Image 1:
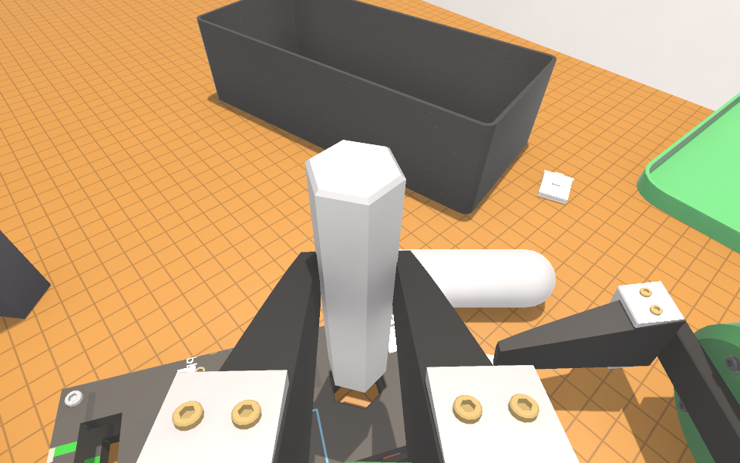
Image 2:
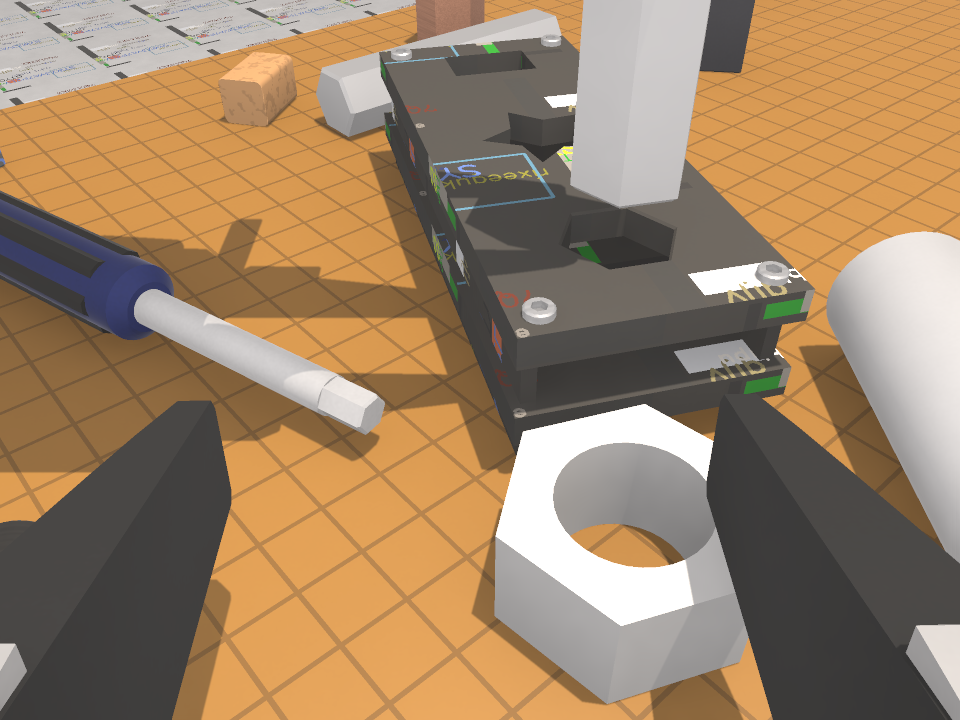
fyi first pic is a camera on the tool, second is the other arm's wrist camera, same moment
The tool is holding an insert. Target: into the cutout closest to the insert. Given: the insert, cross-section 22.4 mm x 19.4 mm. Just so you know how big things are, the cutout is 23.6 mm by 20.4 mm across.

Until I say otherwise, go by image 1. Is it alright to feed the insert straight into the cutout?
Yes. It's lined up and straight, so slide it straight in.

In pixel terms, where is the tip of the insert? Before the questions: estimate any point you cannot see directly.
[356, 365]

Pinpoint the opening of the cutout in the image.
[357, 378]

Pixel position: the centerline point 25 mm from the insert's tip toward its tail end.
[356, 332]

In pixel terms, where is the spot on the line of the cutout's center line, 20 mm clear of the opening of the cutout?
[357, 355]

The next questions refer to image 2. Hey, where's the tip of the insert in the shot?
[626, 182]

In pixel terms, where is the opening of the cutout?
[618, 235]

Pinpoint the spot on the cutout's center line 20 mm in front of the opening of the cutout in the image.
[630, 138]

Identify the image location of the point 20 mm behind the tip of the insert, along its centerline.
[639, 75]

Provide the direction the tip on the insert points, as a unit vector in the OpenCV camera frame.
[-0.01, 0.77, 0.64]

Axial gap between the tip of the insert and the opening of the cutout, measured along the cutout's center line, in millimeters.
11.3 mm

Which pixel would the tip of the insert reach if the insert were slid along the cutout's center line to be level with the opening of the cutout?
[620, 235]

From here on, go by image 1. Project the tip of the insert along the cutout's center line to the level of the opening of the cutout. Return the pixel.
[357, 378]

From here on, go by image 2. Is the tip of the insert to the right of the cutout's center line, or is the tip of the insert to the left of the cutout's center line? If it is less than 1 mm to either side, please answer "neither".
neither
